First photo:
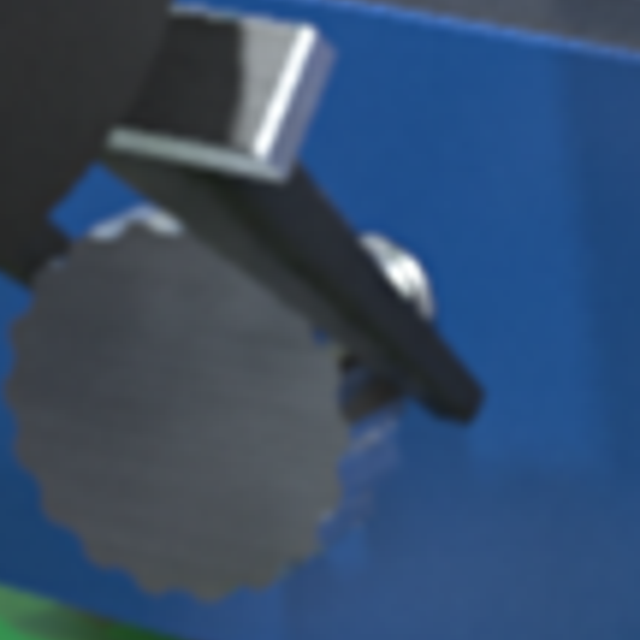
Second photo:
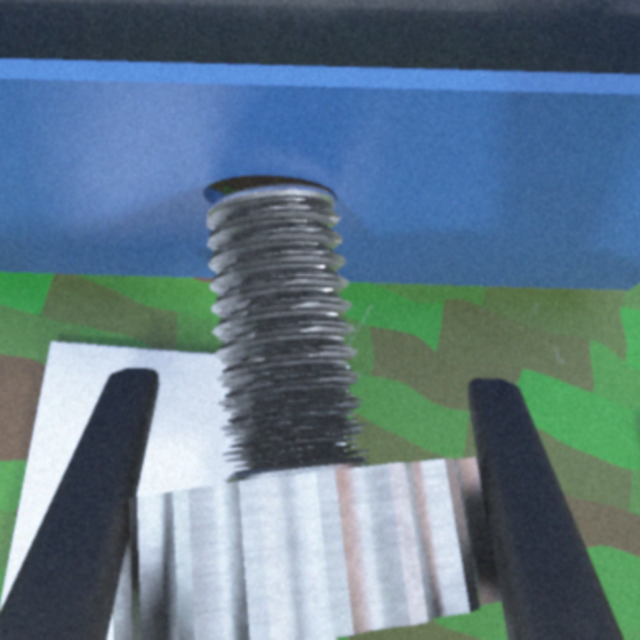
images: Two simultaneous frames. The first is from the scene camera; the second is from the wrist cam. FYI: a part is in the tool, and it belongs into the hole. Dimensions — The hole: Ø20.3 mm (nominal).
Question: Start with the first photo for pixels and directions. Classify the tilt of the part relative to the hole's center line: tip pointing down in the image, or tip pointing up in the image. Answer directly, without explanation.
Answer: Up
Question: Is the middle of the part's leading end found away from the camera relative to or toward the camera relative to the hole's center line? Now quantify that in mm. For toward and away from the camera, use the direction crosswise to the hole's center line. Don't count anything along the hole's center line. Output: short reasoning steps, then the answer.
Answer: The first photo: tip at (368, 306), hole at (372, 309)
The second photo: tip at (271, 204), hole at (270, 197)
Let g be the gap along the axis, d the offset away from the first photo's camera, and s the offset downward in the first photo
s ≈ -0.6 mm
In the first photo it looks 0.4 mm out along the axis: 0.61 g + 0.79 d = 0.4
In the second photo it looks 1.1 mm out along the axis: 0.95 g + 0.16 d + 0.26 s = 1.1
Solving: g = 1.4 mm, d = -0.6 mm
Answer: Toward, 0.6 mm
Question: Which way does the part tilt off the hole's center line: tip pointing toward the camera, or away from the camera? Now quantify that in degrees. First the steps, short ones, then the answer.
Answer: Tip at (368, 306)
50 mm back along its center line: (184, 407)
If it were straight, that would be at (136, 397)
The difference has a component of 37.9 px toward the camera
At about 6.24 px/mm, that's 37.9 / 6.24 = 6.1 mm
Its tail end leans asin(6.1 / 50) = 7° that way, so its tip points away from the camera
Answer: Away, 7 degrees
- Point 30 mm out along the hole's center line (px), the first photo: (238, 362)
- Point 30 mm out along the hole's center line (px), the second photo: (260, 410)
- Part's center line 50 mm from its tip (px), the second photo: (309, 591)
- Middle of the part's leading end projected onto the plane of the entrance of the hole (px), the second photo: (271, 195)
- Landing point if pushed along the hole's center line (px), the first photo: (374, 303)
